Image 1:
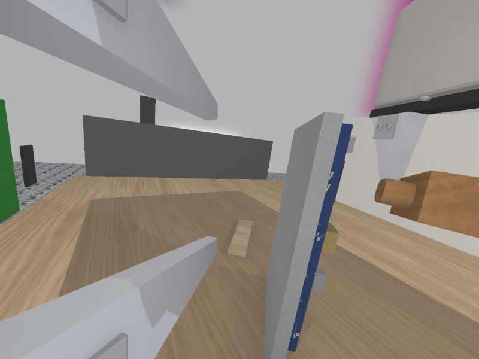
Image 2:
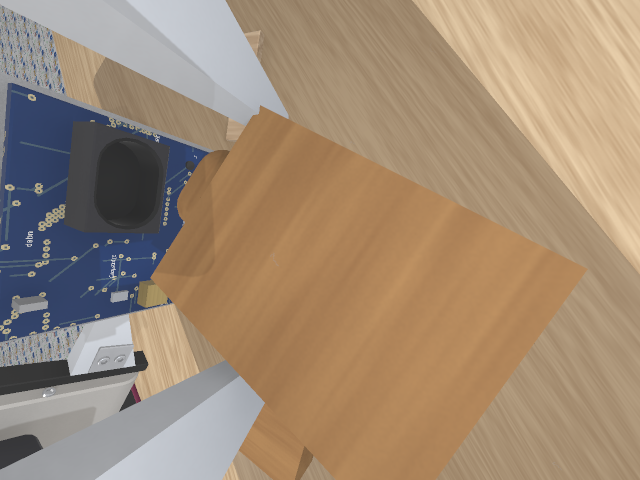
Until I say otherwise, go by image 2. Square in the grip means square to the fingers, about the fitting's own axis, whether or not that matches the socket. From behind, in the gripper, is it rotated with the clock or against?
with

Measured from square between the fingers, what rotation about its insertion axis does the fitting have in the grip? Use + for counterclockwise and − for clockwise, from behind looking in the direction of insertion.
-12°

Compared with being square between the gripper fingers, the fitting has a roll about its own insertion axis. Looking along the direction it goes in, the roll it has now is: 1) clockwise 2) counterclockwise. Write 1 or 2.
1

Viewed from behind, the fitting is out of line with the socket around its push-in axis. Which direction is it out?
Clockwise

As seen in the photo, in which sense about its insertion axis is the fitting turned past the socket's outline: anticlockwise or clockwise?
clockwise

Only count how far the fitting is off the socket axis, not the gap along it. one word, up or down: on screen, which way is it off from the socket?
up

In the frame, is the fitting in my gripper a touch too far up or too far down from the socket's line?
up

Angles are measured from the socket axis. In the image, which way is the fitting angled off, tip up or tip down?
Tip up

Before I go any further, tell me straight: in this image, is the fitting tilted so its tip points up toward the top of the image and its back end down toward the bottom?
Yes

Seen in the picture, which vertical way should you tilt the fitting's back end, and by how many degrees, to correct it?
Up, 20°

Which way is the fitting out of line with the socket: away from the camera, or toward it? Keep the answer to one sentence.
It is out of line away from the camera.

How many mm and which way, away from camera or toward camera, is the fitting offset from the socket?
4.3 mm away from the camera.
